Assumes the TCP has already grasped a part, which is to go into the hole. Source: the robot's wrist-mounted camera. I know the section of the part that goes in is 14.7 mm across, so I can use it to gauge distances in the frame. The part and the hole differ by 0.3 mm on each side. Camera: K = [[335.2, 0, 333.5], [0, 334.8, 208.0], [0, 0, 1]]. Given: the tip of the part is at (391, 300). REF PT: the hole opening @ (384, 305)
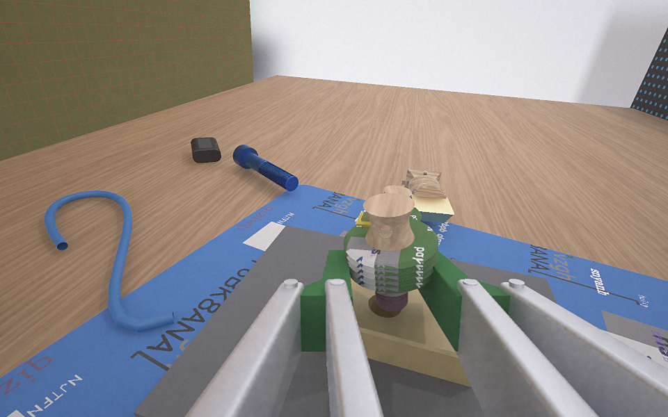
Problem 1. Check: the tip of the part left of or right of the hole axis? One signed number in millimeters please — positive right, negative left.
3

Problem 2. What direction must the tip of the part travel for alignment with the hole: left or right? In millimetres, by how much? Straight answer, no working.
3 mm left

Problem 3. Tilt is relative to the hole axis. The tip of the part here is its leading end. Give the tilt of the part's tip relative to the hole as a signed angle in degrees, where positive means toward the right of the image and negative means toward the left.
+9°

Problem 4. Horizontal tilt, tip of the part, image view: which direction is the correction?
Left

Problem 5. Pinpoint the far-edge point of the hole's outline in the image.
(387, 294)

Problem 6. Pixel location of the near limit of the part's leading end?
(389, 311)

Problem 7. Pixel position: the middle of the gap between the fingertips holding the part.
(382, 270)

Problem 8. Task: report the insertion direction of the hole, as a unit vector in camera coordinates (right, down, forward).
[-0.06, 0.88, 0.48]

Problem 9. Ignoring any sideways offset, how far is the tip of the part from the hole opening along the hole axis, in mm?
3 mm

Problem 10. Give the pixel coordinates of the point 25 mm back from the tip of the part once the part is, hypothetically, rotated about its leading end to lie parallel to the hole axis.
(400, 256)

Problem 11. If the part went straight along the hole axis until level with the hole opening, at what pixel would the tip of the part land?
(390, 305)

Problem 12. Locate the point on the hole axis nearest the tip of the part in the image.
(385, 299)
